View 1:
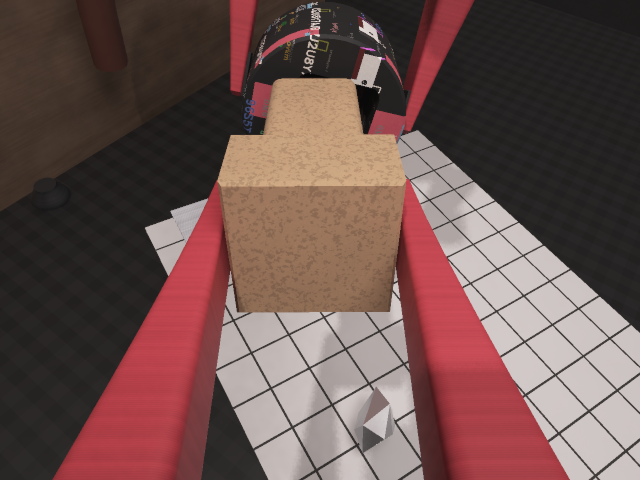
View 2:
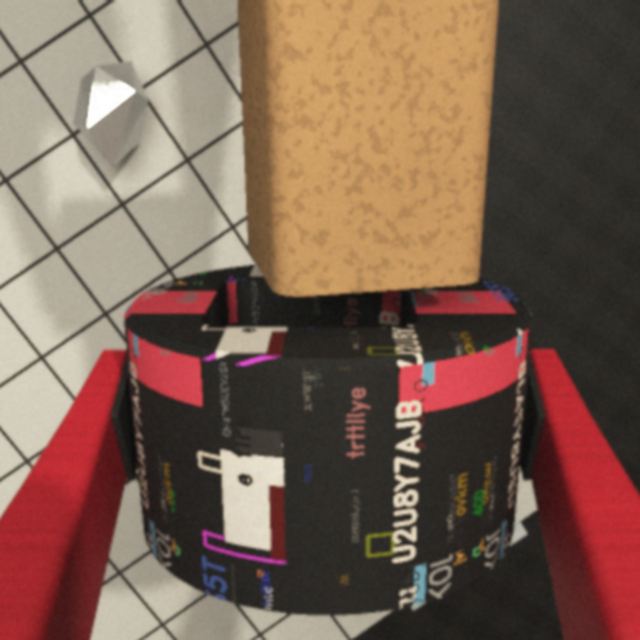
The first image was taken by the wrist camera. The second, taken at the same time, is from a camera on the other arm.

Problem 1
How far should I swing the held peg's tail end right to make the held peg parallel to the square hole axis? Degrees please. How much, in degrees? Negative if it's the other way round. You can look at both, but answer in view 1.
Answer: -1
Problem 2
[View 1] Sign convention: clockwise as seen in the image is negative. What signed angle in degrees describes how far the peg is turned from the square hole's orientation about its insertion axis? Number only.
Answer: 14
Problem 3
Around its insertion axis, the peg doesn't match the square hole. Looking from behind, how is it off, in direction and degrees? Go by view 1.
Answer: Counter-clockwise by 14°
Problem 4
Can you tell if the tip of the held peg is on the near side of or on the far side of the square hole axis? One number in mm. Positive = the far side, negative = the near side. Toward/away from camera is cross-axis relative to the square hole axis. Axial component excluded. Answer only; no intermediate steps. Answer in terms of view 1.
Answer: -4.0
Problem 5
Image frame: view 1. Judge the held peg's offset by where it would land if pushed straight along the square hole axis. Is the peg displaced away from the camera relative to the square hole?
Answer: No
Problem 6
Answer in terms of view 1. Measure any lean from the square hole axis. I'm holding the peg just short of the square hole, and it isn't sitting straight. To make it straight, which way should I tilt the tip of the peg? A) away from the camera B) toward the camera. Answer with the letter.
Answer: B
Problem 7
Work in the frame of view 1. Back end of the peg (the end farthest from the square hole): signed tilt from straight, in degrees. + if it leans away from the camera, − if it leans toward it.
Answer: -3°
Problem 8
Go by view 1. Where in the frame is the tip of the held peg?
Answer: [314, 118]
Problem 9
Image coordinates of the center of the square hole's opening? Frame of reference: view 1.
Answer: [330, 118]
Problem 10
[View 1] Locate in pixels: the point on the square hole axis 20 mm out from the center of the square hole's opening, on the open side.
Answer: [331, 142]
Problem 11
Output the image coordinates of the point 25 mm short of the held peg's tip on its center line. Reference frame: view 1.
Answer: [313, 146]
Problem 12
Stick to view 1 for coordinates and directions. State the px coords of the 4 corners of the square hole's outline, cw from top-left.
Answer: [299, 70], [382, 90], [358, 161], [282, 144]
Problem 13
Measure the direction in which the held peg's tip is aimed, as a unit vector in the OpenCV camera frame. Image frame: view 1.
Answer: [0.00, -0.62, 0.78]
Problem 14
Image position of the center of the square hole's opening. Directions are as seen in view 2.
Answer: [312, 300]
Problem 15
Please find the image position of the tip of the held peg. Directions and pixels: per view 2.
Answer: [356, 262]
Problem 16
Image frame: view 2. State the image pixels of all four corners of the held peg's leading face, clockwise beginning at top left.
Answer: [244, 245], [418, 235], [487, 282], [276, 297]
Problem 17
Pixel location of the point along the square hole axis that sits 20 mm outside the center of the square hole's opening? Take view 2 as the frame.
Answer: [310, 187]
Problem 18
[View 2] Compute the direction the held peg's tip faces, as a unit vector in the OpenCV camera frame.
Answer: [0.00, 0.91, 0.41]
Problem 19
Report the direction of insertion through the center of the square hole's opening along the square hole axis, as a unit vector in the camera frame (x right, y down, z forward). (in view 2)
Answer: [0.00, 0.93, 0.36]
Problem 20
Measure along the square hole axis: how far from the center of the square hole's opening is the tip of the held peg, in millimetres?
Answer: 7.4 mm
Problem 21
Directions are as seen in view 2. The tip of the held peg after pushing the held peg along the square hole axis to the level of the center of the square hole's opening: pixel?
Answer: [356, 303]
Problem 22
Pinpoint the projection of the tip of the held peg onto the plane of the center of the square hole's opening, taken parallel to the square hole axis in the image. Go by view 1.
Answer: [314, 110]
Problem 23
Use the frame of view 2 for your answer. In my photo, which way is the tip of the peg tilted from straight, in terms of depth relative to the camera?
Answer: Away from the camera
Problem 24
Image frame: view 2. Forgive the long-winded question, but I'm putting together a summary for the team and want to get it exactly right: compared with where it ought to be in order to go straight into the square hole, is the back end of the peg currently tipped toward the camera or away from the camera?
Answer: Toward
